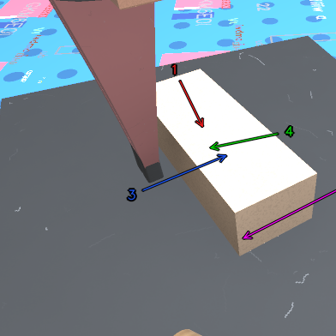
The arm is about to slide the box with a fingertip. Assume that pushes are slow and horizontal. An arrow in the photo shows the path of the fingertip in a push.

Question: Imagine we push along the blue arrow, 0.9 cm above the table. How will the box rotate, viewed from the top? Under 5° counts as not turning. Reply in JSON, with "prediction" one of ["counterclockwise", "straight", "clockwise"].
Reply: {"prediction": "straight"}
